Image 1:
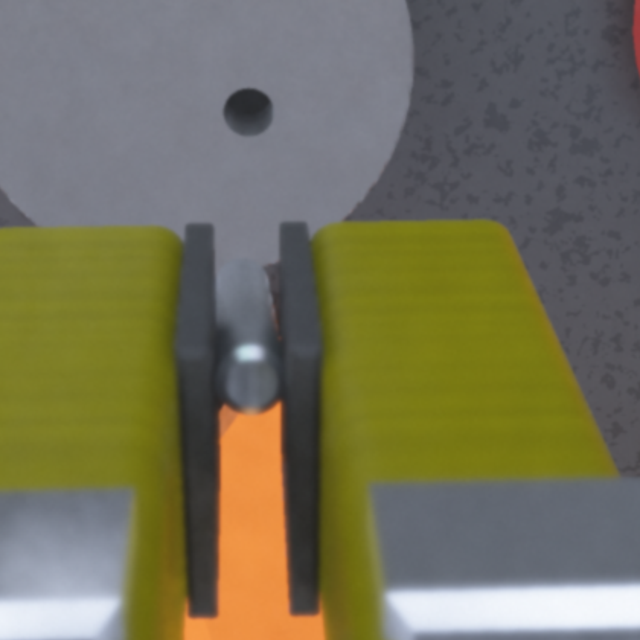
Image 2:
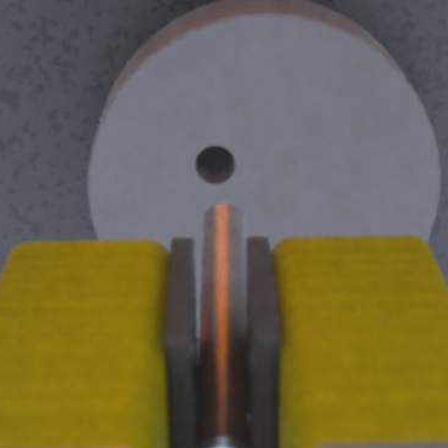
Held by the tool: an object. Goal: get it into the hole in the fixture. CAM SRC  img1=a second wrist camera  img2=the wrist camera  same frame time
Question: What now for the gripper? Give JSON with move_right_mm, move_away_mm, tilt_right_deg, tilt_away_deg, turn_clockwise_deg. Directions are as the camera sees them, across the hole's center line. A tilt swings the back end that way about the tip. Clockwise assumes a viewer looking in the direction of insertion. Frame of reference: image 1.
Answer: {"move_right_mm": 0.9, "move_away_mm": -4.5, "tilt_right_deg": -1, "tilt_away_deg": 15, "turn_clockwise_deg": 0}
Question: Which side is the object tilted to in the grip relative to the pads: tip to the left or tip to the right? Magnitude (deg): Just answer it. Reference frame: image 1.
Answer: left, 1°
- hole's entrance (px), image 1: (248, 112)
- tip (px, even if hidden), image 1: (241, 282)
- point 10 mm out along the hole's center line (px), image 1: (249, 147)
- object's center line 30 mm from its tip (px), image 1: (251, 375)
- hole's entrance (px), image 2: (215, 165)
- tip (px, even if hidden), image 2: (224, 217)
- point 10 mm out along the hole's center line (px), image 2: (215, 192)
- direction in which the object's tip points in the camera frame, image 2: [-0.01, -0.68, 0.73]
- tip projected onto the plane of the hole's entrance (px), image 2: (221, 130)
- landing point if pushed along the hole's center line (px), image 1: (240, 154)
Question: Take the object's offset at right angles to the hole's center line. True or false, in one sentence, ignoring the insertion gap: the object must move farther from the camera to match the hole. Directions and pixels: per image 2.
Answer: True, it must move farther from the camera.
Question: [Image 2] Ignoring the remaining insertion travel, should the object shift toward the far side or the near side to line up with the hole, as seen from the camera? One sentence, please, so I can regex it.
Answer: It should shift toward the far side.
